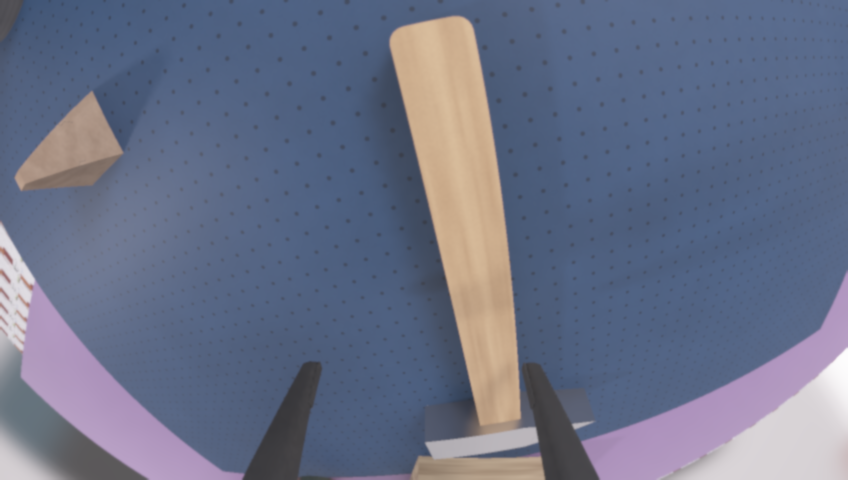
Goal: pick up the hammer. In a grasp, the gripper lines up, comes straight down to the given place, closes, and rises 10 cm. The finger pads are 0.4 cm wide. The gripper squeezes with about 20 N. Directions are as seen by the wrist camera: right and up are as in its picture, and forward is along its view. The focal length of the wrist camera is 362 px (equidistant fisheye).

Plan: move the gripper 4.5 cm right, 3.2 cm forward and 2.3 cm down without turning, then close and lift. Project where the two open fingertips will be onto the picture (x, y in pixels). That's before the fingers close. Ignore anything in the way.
(437, 389) and (587, 379)

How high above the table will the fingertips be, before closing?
1.3 cm

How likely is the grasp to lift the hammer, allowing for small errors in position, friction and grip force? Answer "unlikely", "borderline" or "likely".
likely
